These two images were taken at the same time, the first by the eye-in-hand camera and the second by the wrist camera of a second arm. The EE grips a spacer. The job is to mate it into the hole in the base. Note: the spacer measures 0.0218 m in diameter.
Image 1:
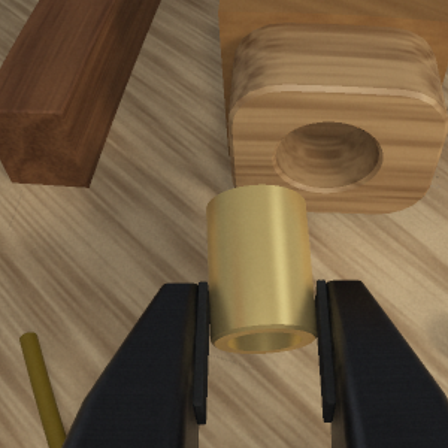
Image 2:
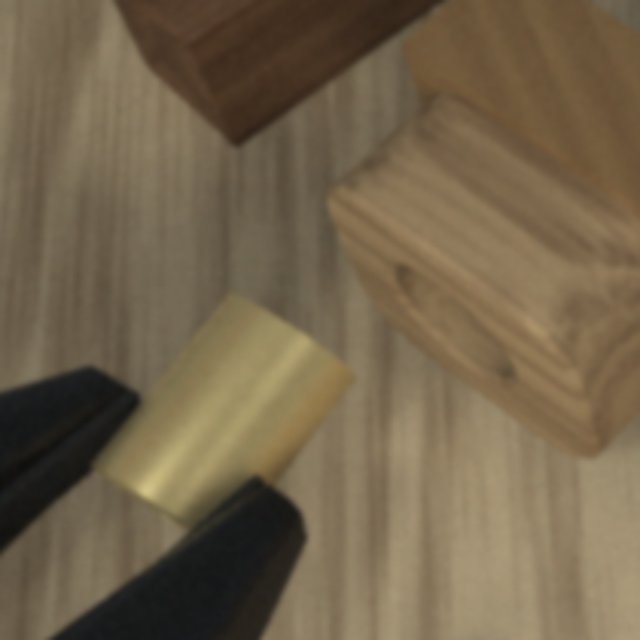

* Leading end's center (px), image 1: (256, 208)
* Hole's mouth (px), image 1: (327, 159)
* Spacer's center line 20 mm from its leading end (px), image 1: (261, 295)
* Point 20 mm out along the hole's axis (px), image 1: (330, 230)
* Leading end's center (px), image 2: (293, 336)
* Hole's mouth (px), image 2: (451, 325)
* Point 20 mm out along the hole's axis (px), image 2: (351, 423)
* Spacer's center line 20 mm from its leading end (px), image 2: (203, 451)
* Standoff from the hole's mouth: 15.2 mm
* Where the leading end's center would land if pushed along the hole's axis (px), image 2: (370, 265)
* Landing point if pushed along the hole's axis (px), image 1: (258, 155)

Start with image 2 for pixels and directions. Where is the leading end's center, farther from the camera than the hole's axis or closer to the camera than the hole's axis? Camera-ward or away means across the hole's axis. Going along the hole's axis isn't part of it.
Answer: Farther

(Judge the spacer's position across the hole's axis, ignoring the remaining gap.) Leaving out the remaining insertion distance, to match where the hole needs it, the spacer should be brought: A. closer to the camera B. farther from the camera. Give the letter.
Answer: A

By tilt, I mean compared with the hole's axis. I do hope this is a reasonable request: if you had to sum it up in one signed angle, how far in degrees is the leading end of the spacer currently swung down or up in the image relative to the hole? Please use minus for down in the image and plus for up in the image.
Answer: +9°

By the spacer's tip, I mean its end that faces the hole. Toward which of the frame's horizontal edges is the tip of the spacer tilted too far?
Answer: Toward the top edge

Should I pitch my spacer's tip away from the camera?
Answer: Yes.

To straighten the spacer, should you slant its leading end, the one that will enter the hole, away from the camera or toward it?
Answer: away

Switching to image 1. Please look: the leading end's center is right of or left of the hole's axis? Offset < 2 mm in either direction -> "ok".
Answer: Left
